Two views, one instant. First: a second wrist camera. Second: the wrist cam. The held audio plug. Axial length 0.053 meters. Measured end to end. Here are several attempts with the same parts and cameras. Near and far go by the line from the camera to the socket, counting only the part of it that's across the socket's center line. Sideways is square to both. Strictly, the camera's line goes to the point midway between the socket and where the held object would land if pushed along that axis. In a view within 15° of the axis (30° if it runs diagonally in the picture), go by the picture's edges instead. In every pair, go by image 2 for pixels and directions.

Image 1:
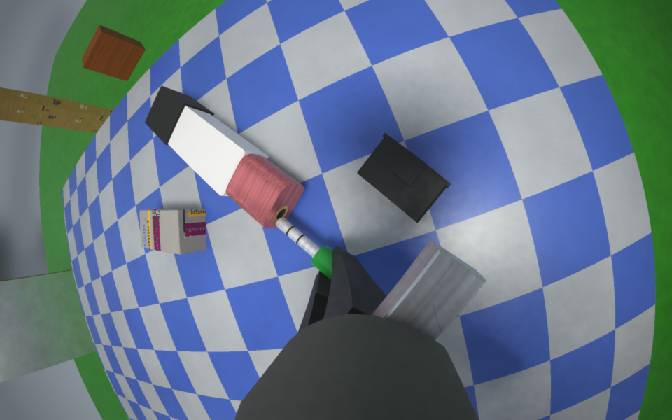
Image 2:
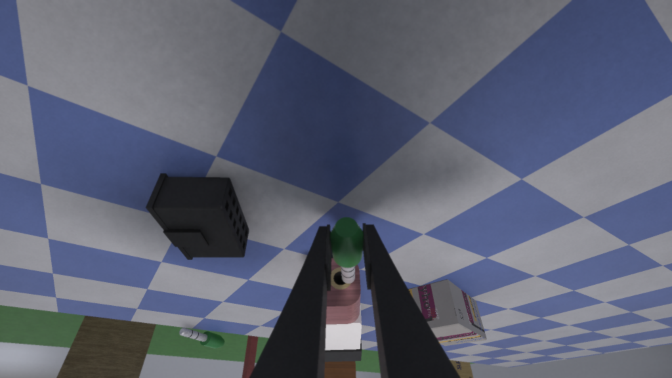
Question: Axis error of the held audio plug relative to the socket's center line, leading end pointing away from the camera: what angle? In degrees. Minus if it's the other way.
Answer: 3
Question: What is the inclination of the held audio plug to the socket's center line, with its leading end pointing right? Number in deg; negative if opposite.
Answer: 0
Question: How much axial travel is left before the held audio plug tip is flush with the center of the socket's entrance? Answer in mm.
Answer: 1 mm

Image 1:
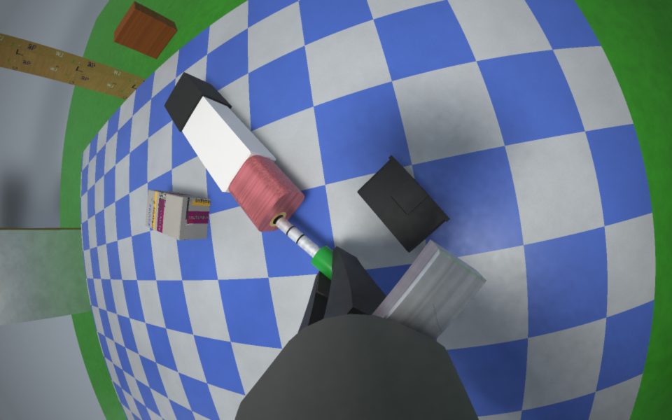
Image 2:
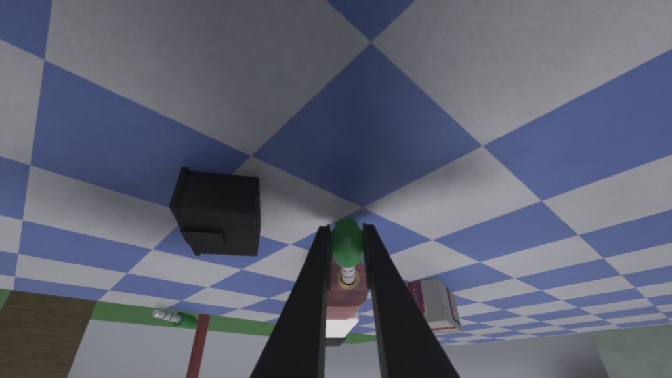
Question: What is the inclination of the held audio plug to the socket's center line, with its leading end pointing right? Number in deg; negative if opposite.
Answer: 8
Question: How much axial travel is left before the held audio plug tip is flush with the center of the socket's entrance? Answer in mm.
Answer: 1 mm

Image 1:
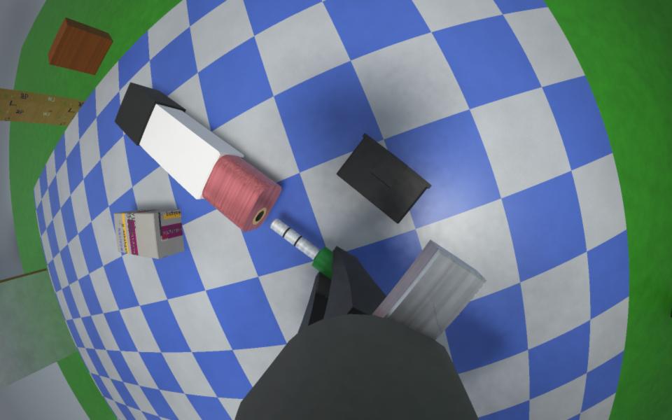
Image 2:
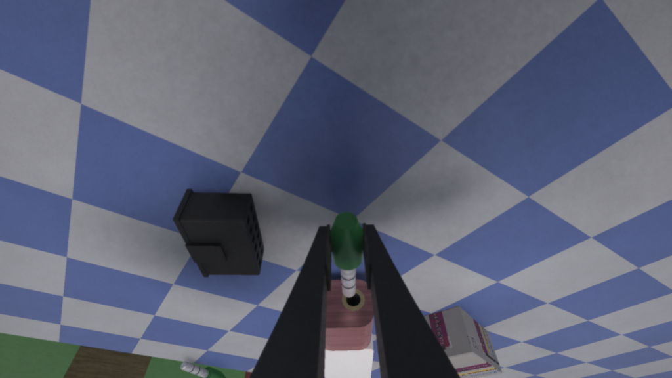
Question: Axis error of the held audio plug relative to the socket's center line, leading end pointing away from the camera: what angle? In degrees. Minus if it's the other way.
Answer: 0
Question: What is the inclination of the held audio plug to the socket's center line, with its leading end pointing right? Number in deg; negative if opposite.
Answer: 0
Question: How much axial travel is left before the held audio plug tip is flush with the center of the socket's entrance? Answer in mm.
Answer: 8 mm
